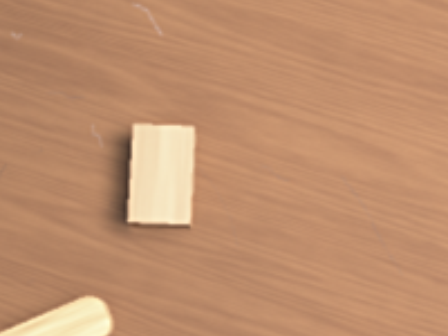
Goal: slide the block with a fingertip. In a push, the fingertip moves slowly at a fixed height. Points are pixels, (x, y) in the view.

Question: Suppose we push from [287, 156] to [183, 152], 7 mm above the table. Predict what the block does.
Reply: It slides, and turns counterclockwise by about 35° (seen from above).
